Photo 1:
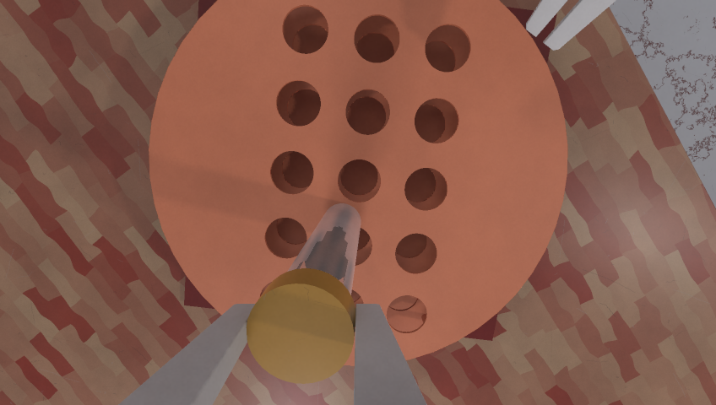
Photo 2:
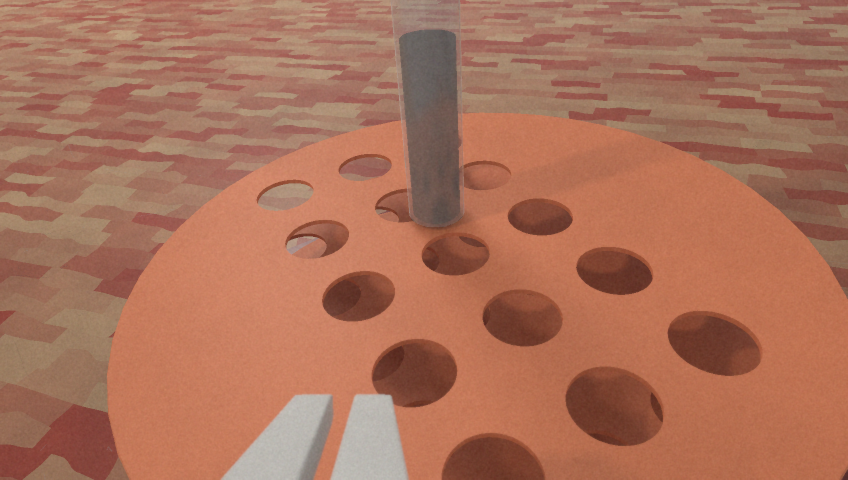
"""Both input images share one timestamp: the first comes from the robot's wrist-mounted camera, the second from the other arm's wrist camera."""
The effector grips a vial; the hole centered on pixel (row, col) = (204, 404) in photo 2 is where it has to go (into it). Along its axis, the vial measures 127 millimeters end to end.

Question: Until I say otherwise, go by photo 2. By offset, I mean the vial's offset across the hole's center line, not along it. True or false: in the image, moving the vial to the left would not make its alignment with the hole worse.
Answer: True
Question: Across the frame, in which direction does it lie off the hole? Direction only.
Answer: right
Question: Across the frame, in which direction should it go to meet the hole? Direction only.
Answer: left
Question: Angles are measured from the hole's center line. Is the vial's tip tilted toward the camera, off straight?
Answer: Yes.
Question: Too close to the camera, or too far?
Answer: Too close.
